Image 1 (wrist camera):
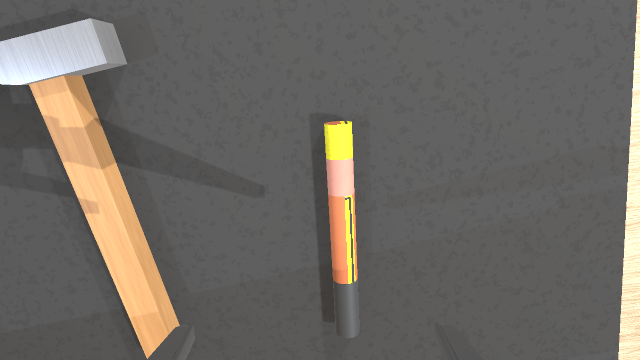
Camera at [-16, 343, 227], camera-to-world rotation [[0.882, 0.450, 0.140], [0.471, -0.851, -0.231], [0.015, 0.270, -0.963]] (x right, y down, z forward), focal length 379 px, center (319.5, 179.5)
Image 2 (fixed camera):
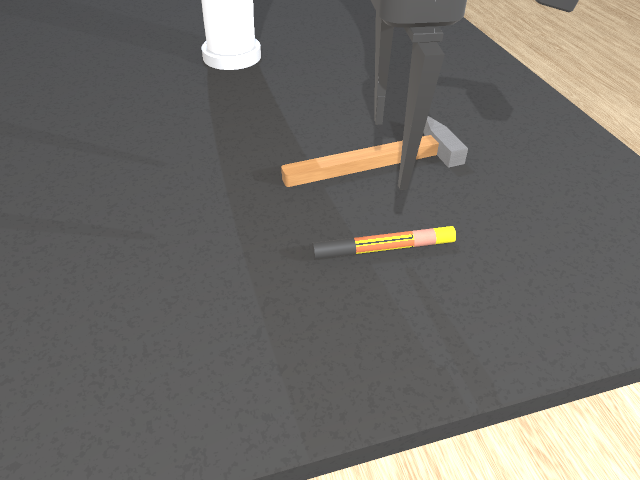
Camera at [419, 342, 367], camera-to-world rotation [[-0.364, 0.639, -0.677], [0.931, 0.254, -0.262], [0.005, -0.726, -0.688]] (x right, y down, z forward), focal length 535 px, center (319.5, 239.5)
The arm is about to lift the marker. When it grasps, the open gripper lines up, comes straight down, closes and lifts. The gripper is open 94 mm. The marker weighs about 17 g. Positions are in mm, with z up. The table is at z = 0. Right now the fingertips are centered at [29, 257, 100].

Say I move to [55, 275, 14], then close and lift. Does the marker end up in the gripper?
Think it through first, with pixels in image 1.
Open fingertips: [288, 232] and [442, 231]
Their height above the table: 14 mm
Way in: clear.
The fingers overlap it by 2 mm from their tips.
They only catch its edge, so the first finger pushes it aside.
Answer: No

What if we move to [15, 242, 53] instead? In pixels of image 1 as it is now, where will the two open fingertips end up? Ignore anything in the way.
[186, 283] and [368, 282]

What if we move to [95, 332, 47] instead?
[407, 200] and [592, 199]
